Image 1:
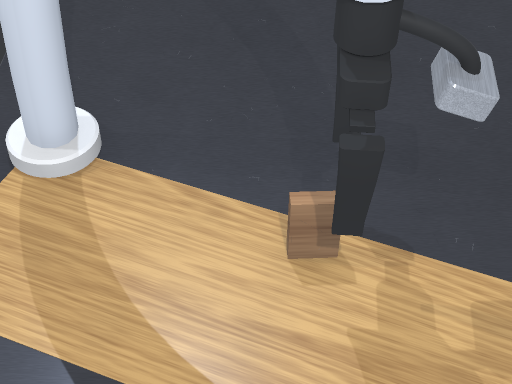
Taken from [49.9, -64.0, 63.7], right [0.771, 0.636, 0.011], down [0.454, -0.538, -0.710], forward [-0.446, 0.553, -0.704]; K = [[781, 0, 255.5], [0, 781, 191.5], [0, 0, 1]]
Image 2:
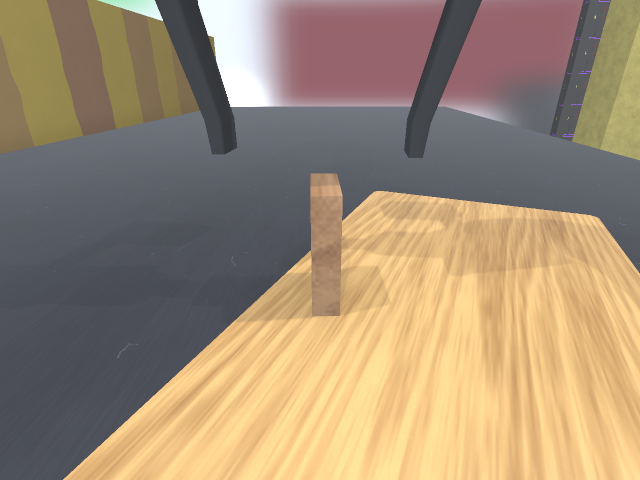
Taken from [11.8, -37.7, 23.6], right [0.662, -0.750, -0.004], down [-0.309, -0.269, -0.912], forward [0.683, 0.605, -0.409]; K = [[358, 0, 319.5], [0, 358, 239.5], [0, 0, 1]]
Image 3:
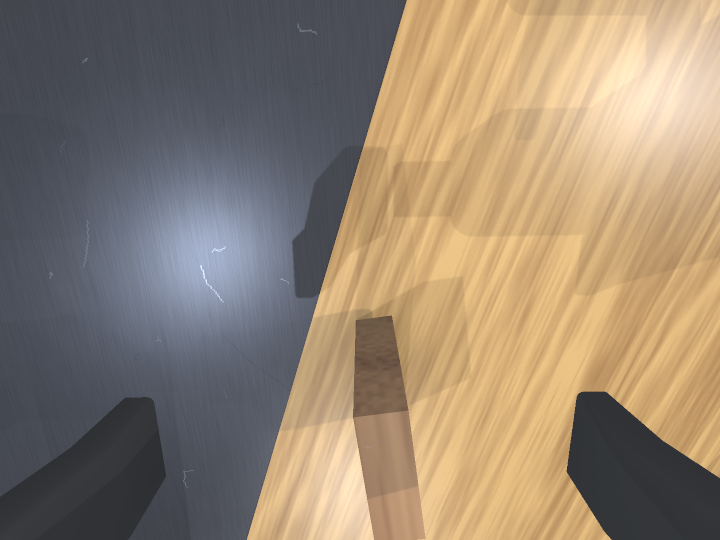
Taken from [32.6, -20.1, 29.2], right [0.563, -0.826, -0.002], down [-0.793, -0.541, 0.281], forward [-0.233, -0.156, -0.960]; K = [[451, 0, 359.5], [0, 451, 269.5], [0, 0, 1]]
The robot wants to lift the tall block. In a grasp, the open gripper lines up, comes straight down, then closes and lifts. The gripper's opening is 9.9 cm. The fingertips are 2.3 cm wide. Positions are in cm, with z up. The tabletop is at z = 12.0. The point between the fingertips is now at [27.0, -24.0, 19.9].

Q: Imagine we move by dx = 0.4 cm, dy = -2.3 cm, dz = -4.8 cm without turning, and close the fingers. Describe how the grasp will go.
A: It's held firmly, and lifts cleanly.

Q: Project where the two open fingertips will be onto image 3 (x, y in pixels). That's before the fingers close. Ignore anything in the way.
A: [283, 376] and [567, 372]

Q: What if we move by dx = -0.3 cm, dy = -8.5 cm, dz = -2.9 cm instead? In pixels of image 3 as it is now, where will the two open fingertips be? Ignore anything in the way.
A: [421, 512] and [719, 509]
